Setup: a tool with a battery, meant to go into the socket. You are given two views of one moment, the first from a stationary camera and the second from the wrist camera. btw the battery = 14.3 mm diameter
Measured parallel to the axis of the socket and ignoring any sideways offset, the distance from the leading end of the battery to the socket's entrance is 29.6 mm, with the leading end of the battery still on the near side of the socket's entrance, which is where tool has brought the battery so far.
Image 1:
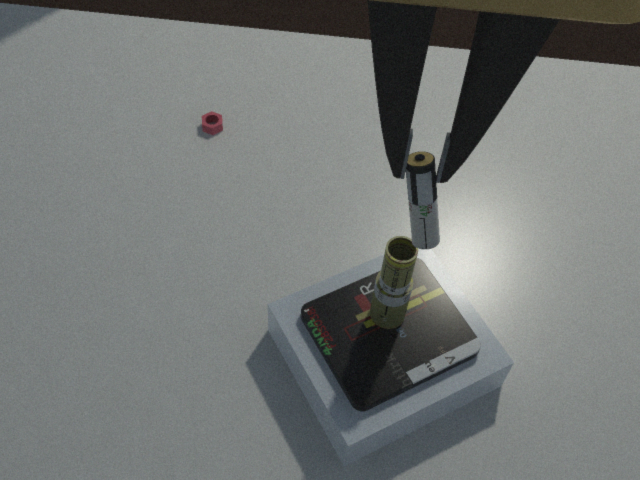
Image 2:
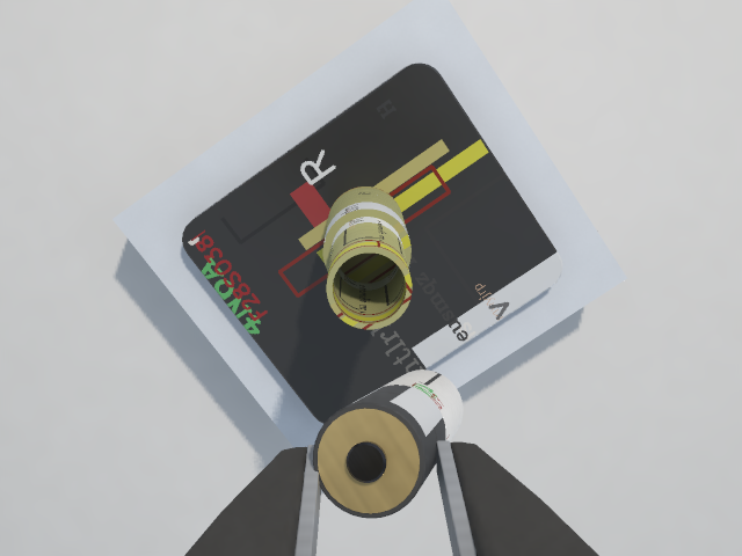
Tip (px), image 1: (426, 241)
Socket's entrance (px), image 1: (402, 249)
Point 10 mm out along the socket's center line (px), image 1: (404, 238)
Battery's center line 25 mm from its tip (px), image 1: (423, 201)
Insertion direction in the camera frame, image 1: [-0.05, 0.58, 0.82]
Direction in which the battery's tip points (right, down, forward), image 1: [0.14, 0.79, 0.60]
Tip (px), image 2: (423, 408)
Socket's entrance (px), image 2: (369, 288)
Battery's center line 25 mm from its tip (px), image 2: (401, 429)
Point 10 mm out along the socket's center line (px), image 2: (370, 302)
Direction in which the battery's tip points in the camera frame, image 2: [0.20, 0.03, 0.98]
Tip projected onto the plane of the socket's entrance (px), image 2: (413, 353)
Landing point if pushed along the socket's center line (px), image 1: (417, 272)
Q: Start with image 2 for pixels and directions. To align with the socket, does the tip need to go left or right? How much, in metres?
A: 0.0074 m left
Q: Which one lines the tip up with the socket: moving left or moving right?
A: Left
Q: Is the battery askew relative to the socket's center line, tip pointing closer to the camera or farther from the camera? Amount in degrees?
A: 18 degrees farther
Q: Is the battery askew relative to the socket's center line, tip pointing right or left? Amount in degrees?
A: 10 degrees right
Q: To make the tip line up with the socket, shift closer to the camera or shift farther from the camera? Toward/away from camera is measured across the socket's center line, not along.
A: Closer
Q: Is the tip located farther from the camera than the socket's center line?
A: Yes
